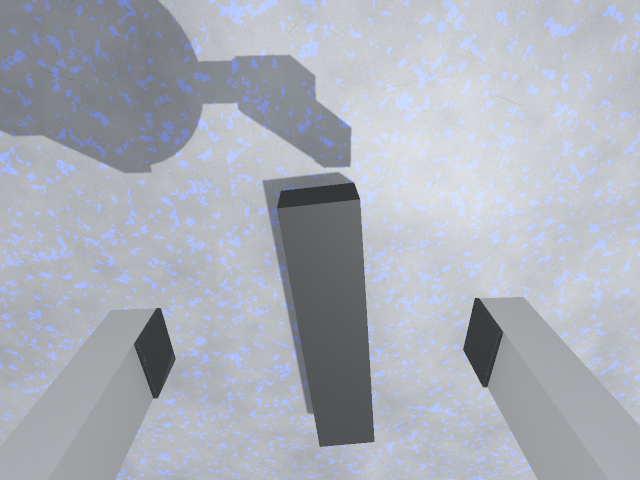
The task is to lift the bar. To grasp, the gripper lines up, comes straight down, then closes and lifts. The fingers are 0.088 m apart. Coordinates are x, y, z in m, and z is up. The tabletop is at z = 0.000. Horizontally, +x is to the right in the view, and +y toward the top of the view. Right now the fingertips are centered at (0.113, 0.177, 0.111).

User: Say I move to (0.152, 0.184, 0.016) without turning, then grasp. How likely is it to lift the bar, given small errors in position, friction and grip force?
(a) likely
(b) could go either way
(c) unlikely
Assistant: c
